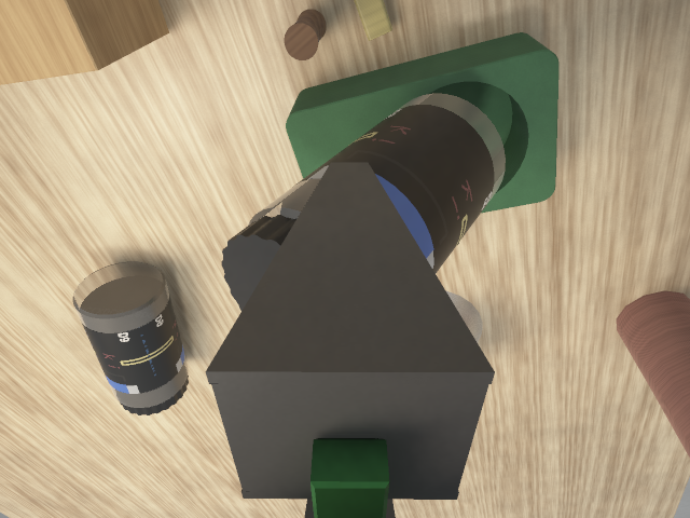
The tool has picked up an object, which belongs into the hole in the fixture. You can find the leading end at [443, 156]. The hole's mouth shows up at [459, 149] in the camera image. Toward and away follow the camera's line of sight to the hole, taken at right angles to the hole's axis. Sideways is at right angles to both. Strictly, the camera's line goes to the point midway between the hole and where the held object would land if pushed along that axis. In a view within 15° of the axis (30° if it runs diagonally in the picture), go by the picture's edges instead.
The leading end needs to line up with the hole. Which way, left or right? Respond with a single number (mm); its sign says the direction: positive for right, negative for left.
9

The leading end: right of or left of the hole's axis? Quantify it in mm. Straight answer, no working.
left, 9 mm

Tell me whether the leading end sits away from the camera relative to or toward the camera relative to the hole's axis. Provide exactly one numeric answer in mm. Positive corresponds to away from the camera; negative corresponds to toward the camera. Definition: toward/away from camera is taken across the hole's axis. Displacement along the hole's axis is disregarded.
-9

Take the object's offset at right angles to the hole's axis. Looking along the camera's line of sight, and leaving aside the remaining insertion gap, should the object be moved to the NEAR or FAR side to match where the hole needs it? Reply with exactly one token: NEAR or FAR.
FAR
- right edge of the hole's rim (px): [527, 124]
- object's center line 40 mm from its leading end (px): [406, 193]
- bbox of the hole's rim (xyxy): [393, 81, 528, 206]
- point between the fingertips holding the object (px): [349, 252]
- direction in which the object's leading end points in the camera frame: [0.56, -0.57, 0.60]
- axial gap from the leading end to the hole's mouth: 18 mm
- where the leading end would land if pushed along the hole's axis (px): [439, 142]
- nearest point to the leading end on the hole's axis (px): [465, 164]
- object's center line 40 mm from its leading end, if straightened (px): [454, 194]
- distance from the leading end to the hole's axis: 13 mm
